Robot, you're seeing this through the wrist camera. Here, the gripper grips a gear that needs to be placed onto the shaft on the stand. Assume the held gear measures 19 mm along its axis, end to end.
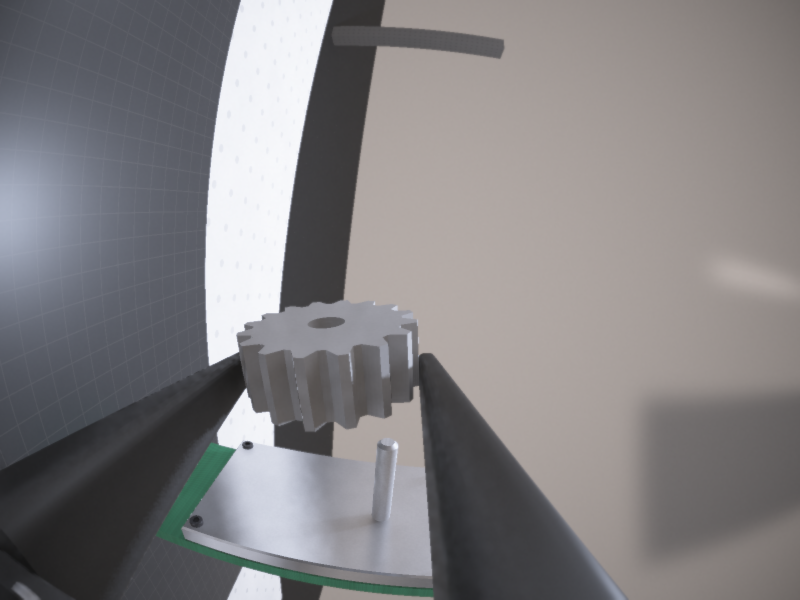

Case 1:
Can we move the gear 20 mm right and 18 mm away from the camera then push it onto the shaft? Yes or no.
No. Tilt the gear's back end 7.7° right, pivoting on its leading end. Then make that move, and push it straight on.
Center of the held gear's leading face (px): [333, 383]
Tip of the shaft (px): [387, 441]
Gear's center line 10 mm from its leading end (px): [329, 353]
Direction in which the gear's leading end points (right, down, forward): [0.04, 0.97, 0.24]
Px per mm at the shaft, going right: 2.6
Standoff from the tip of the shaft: 33 mm
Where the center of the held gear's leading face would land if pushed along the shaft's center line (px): [332, 468]
